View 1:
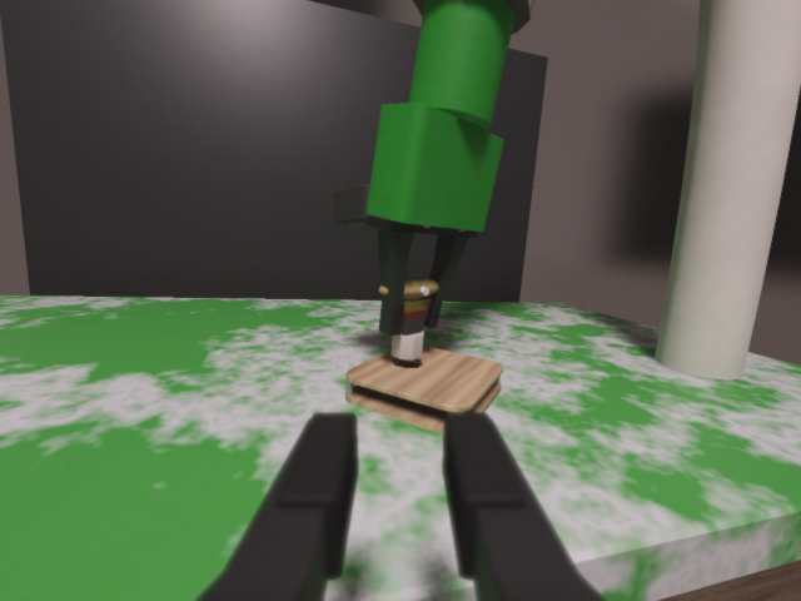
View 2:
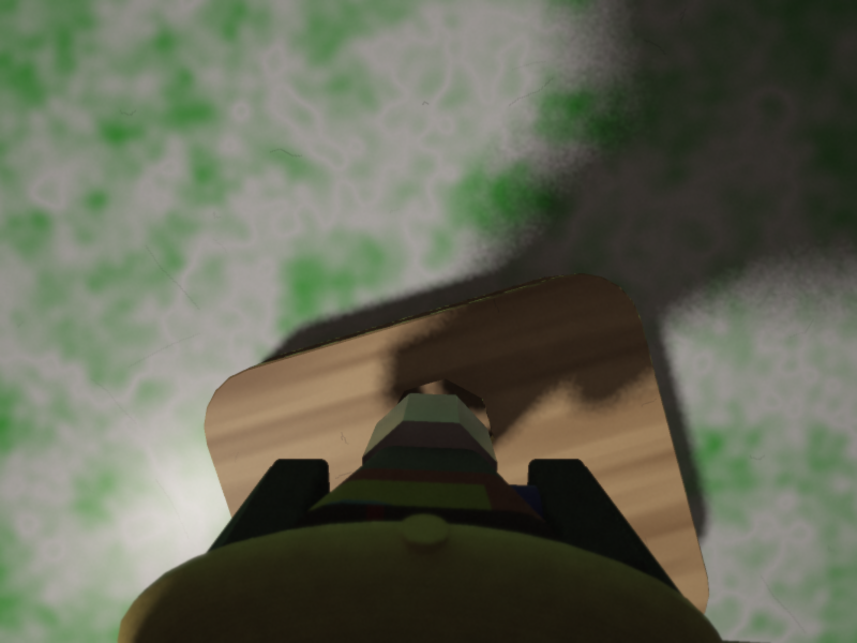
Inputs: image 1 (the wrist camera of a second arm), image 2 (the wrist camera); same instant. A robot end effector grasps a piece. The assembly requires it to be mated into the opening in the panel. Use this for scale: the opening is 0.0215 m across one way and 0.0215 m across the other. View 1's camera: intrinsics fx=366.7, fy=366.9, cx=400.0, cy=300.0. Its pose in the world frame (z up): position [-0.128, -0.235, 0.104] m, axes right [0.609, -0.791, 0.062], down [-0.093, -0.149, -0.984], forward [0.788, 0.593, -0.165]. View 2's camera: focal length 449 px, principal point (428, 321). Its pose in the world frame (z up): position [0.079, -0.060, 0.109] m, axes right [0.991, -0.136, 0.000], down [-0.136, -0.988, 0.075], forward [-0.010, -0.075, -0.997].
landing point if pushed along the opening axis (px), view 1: (405, 363)
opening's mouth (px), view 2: (439, 433)
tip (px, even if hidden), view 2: (431, 445)
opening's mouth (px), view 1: (407, 362)
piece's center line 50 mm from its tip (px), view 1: (411, 284)
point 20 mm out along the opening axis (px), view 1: (409, 335)
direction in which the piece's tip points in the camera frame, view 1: [-0.07, 0.98, 0.21]
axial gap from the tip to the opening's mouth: 6.4 mm
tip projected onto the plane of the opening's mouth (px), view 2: (430, 434)
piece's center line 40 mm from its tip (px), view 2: (423, 588)
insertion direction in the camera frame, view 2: [0.00, -0.08, 1.00]
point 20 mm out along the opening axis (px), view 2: (442, 472)
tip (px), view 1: (406, 354)
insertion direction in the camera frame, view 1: [-0.06, 0.98, 0.16]
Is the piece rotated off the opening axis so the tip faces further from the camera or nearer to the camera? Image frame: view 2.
nearer
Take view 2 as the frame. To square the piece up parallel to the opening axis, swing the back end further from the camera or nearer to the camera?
nearer
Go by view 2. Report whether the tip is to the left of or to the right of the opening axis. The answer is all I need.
left
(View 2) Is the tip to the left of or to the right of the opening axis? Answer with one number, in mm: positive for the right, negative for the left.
-1.8
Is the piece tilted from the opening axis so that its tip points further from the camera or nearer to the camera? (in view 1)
further
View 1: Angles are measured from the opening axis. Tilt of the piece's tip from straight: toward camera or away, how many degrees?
Away, 2°
